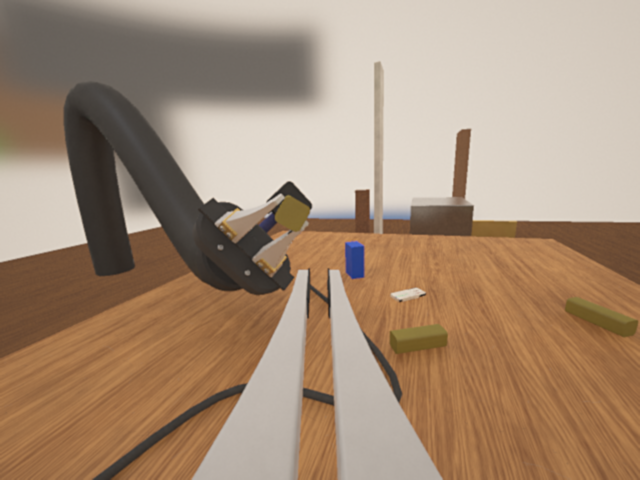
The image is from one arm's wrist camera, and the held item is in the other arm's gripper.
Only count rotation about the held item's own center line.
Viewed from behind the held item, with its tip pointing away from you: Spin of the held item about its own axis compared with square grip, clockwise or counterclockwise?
clockwise

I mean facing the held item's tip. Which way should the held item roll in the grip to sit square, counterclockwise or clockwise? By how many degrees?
clockwise, 17°
